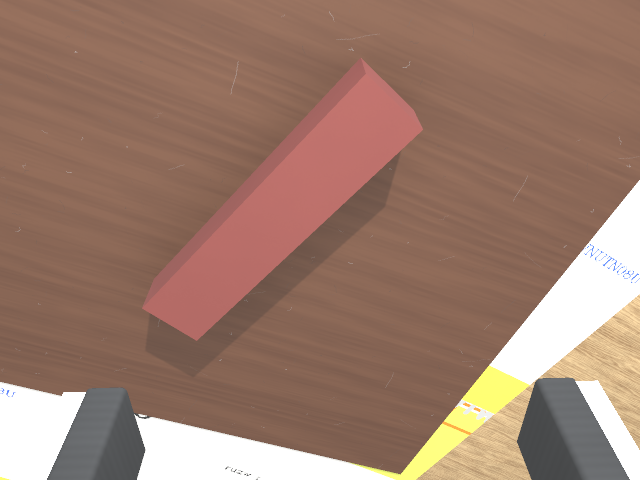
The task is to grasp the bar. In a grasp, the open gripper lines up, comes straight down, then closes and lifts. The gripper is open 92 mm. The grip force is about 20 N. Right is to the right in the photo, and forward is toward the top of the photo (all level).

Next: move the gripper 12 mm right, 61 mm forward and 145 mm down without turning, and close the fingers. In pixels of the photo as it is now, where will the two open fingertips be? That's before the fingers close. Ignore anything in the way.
(236, 24) and (461, 21)

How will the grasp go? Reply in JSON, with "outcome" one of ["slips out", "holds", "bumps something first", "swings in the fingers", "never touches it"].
{"outcome": "never touches it"}
